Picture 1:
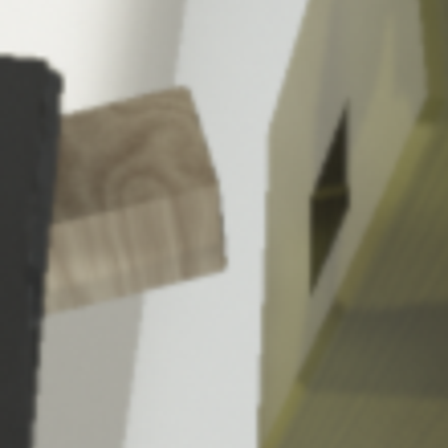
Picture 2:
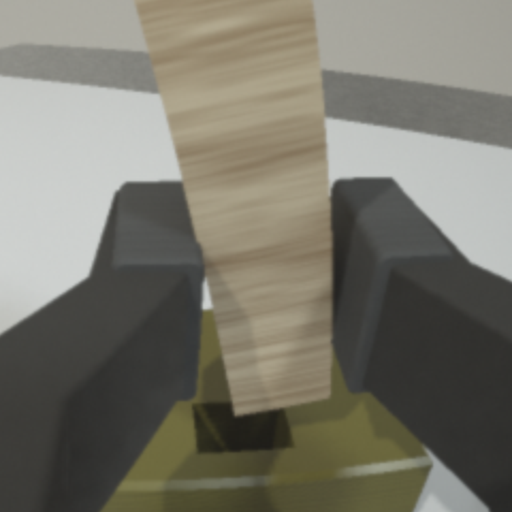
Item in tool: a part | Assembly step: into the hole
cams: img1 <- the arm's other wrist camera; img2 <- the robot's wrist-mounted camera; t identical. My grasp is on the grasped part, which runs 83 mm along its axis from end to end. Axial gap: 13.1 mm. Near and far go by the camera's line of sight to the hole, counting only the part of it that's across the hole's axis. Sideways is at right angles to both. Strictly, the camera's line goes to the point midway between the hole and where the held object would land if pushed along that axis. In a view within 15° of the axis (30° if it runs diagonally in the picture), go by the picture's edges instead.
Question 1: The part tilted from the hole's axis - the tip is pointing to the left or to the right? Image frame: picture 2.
right

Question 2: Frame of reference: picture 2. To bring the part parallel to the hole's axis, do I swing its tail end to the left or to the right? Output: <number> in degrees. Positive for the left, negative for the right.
-8

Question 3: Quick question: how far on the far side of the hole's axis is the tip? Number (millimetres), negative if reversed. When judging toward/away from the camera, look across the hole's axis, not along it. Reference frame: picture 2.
-1.4

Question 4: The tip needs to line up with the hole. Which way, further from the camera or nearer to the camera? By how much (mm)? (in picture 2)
1.4 mm further

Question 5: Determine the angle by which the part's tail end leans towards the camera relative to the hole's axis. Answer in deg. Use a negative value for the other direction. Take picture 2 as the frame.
+20

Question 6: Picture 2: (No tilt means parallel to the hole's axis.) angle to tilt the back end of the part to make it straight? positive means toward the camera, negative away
-20°
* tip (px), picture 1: (210, 180)
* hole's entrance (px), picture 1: (327, 203)
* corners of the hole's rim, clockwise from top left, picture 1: (347, 98), (349, 208), (308, 302), (309, 198)
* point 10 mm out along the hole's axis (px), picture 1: (233, 190)
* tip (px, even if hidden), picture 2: (277, 378)
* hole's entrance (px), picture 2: (241, 425)
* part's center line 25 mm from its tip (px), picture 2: (267, 285)
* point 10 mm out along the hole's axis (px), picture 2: (247, 384)
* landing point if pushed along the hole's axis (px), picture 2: (268, 433)
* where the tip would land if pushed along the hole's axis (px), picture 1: (338, 197)

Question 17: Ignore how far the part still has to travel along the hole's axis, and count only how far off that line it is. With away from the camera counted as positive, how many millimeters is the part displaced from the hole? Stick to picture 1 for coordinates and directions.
-5.3 mm

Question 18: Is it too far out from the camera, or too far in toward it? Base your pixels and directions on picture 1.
Too far in toward the camera, 5.3 mm.
